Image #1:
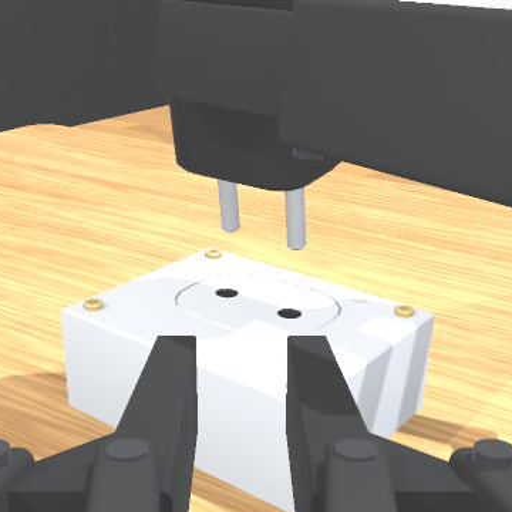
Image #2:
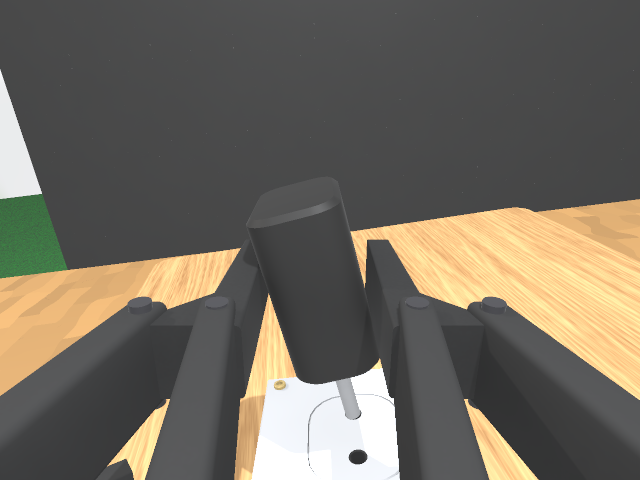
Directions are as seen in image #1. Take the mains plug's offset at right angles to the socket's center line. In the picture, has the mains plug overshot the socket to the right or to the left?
It has overshot to the right.
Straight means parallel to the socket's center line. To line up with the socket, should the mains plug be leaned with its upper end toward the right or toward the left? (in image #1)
Its upper end should be leaned toward the right.
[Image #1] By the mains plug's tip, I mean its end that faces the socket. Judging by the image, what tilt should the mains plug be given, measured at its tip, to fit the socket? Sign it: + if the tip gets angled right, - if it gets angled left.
-5°
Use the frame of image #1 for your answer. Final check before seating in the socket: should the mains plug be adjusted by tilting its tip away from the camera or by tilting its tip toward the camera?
It should be adjusted by tilting its tip 6° toward the camera.
